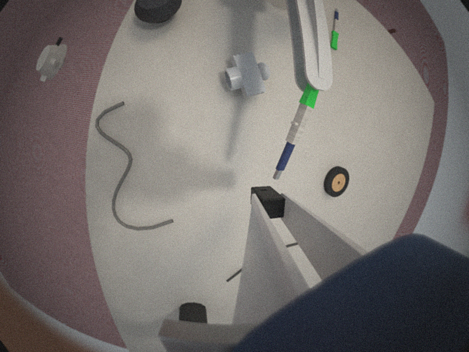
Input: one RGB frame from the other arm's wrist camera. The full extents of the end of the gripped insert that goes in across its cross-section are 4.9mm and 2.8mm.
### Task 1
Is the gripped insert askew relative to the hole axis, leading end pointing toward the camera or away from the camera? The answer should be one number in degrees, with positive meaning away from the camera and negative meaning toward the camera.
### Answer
11
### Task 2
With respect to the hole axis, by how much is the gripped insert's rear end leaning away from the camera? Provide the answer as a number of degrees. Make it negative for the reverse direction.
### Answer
-11
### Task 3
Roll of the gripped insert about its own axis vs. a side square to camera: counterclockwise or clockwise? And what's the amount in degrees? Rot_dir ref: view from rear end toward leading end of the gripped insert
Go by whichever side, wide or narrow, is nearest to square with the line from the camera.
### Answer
Unclear from this view: somewhere between 81° clockwise and 6° clockwise. A closer look or another angle would help.
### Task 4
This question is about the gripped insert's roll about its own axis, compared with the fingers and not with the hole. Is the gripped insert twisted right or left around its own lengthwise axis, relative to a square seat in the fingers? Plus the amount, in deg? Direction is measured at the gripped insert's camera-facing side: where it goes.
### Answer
Hard to tell from this view: somewhere between 9° left and 66° right. I'd look again from closer, or from another side.
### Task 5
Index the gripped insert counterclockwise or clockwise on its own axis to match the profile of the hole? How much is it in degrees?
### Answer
Hard to tell from this view: somewhere between 50° clockwise and 26° counterclockwise. A closer look or another angle would help.
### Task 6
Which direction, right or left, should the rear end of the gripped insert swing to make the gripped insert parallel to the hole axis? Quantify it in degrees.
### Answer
19° left
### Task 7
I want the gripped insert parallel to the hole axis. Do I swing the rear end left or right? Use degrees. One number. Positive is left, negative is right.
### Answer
19
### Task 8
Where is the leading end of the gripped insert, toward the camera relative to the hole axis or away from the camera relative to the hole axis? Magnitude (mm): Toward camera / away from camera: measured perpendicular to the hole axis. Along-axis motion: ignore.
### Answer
Can't tell exactly from this view: somewhere between 13.0 mm toward and 2.0 mm toward. I'd look again from closer, or from another side.
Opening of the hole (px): [263, 190]
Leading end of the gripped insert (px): [275, 178]
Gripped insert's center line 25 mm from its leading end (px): [288, 149]
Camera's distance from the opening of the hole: 14.8 cm
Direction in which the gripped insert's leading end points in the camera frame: [-0.29, 0.84, 0.45]
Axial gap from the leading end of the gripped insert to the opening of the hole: 11.6 mm
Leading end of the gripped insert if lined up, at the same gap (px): [264, 176]
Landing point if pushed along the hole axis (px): [274, 192]
